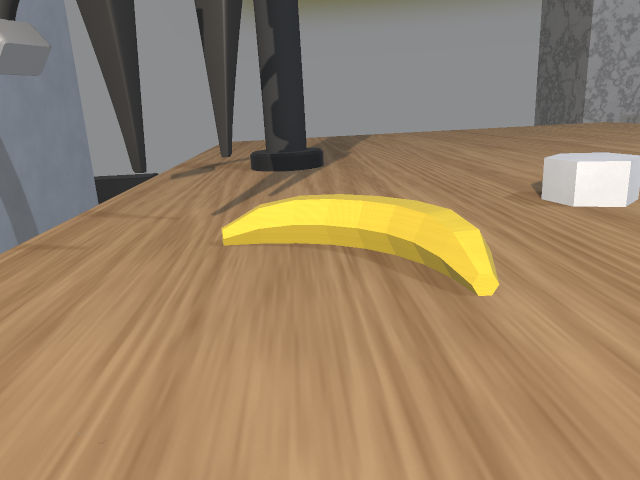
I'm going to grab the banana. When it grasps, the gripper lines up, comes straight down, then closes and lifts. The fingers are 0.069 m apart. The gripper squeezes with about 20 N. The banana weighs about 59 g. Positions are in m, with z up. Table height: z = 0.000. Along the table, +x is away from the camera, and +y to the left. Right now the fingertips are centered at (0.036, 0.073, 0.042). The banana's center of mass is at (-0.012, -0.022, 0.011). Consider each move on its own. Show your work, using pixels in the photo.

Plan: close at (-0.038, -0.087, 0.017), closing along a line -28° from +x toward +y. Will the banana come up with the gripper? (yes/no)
Open fingertips: (505, 241) and (526, 205)
Their height above the table: 0.017 m
Way in: clear.
Between the pads: nothing. They close 0.007 m to the side of it.
Answer: no

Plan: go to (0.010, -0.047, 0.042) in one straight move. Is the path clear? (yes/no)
Path of the gripper's tip: (188, 163) to (405, 158)
Height above the table: 0.042 m to 0.042 m
Nothing is in the way.
Answer: yes

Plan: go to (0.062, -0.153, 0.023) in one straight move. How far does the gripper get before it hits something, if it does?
Path of the gripper's tip: (188, 163) to (560, 171)
Height above the table: 0.042 m to 0.023 m
After 0.213 m, a finger hits the hexagonal block at (545, 157).
Answer: About 0.213 m
